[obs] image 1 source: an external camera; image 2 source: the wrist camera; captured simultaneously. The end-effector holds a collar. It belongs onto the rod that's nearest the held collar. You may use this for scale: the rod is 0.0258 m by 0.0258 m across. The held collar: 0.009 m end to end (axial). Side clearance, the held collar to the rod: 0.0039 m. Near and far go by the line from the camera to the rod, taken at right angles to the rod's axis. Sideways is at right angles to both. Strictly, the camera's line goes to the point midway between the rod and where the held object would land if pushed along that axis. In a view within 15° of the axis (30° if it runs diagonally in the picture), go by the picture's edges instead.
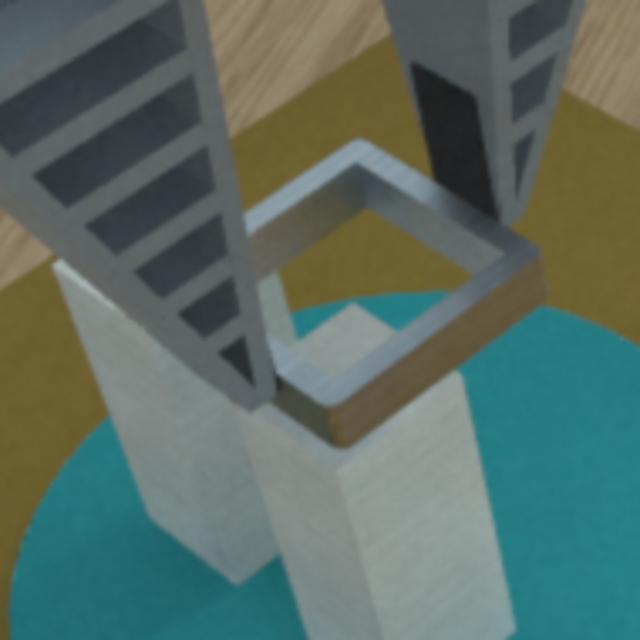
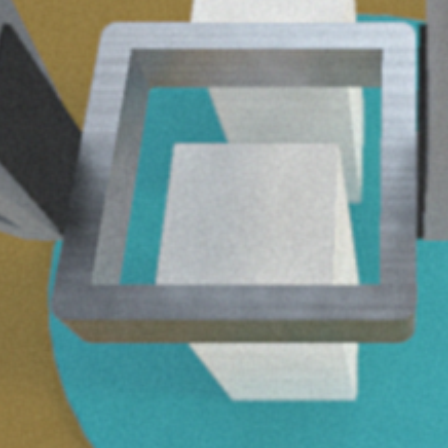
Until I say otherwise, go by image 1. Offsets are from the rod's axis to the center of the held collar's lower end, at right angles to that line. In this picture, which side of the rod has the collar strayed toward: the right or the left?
It has strayed toward the right.

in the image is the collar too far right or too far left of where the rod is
too far right

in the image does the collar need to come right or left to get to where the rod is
left
